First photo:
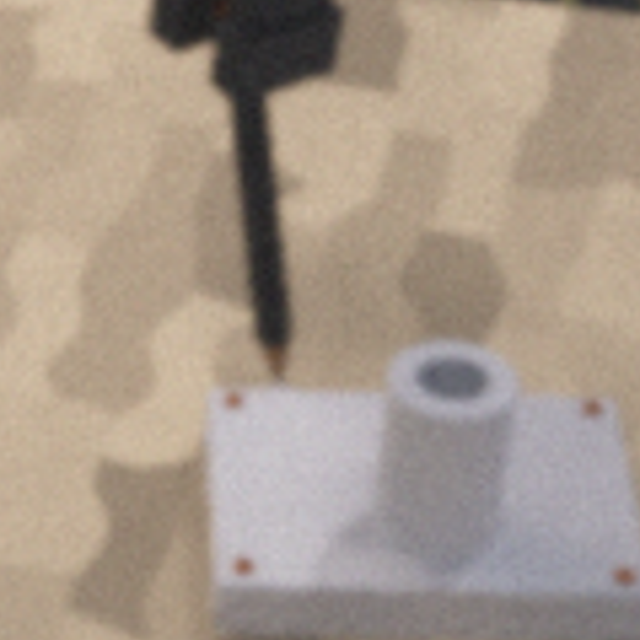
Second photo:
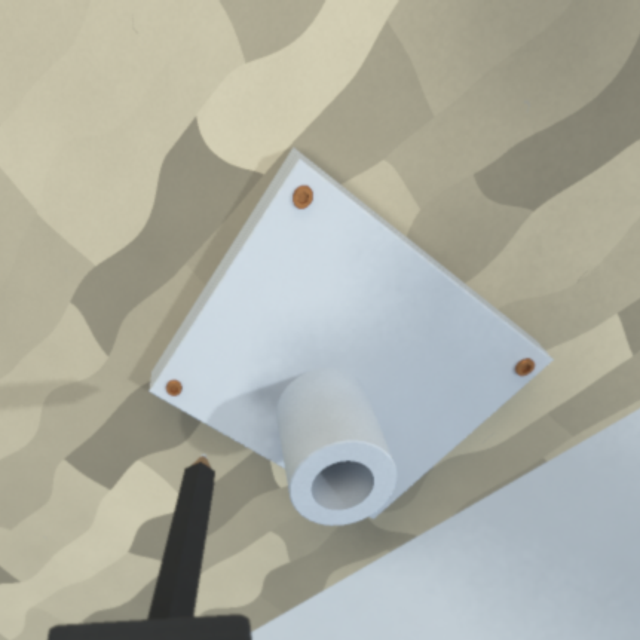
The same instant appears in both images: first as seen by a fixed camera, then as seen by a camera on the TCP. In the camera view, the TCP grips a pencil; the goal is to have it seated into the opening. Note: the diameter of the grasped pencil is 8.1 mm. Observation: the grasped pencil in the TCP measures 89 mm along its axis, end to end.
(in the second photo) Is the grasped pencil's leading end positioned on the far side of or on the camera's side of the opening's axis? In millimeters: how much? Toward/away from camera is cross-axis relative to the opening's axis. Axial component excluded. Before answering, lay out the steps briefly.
The second photo: leading end at (203, 455), opening at (342, 486)
The first photo: leading end at (280, 389), opening at (453, 379)
Let g be the gap along the axis, d the offset away from the second photo's camera, and s the offset to the right in the second photo
s ≈ -32.7 mm
In the second photo it looks -16.8 mm out along the axis: 0.62 g + 0.77 d + 0.12 s = -16.8
In the first photo it looks -6.2 mm out along the axis: 0.81 g - 0.34 d + 0.48 s = -6.2
Solving: g = 3.5 mm, d = -19.6 mm
Answer: camera's side, 19.6 mm
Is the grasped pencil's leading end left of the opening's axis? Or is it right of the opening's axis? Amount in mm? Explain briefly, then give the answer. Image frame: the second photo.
Leading end at (203, 455), opening at (342, 486)
Gap along the axis ≈ 3.6 mm
Pushed straight in, it lands at (203, 447)
Its miss has a component of 131.4 px left
Scale that way ≈ 4.02 px/mm
Offset = 131.4 / 4.02 = 32.7 mm
Answer: left, 32.7 mm
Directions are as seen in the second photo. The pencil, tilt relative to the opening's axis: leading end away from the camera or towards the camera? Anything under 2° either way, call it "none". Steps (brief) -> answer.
If it were straight, the pencil would be seen about 34° from end-on
It's seen about 25° from end-on
Its back end leans 34 - 25 = 9° towards the camera, so its leading end points away from the camera
Answer: away
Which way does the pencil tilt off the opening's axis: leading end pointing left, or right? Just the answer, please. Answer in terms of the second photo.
right
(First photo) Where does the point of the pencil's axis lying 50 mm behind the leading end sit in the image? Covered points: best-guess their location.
(256, 178)
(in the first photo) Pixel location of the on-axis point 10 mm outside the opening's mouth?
(458, 340)
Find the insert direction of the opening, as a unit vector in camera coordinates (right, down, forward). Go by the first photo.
[0.03, 0.76, 0.65]
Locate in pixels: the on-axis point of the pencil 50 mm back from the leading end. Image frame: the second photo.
(180, 574)
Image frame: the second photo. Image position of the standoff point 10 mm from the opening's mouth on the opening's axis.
(349, 510)
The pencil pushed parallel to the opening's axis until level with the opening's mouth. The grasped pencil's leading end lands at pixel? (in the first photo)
(278, 402)
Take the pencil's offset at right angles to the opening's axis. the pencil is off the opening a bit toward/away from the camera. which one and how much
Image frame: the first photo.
toward, 14.3 mm
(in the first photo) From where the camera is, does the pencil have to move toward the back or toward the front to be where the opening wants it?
back
